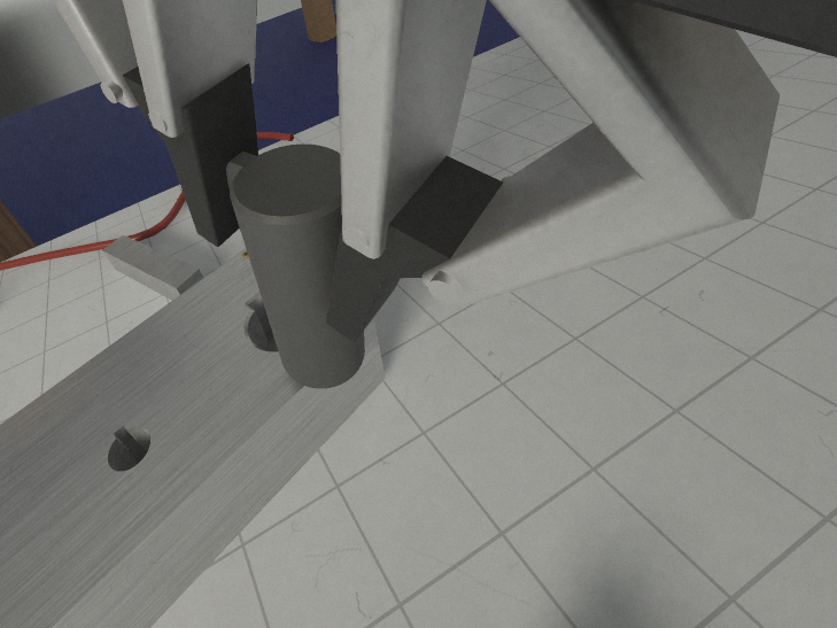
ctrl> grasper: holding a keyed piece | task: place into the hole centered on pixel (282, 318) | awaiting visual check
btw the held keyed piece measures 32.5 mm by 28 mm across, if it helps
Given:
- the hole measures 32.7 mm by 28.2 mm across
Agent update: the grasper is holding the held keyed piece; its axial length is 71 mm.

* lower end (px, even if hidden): [322, 350]
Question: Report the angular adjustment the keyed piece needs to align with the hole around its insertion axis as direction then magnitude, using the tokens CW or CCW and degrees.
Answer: CW 8
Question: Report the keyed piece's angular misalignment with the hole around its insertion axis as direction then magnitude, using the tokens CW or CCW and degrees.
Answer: CCW 8
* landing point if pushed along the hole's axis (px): [323, 354]
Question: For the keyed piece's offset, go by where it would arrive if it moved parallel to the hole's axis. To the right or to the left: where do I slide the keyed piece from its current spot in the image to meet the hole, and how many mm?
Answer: To the left, 9.4 mm
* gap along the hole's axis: 2.1 mm
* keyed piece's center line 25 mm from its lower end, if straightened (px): [305, 299]
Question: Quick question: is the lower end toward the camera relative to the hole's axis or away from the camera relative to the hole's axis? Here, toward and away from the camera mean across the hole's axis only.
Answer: toward
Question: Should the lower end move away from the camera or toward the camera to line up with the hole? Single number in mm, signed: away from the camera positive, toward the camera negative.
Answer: +22.1
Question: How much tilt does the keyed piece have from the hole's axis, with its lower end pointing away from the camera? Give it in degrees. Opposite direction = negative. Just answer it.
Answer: +8
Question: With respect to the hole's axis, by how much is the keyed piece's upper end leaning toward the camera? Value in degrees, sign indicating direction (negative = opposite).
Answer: +8
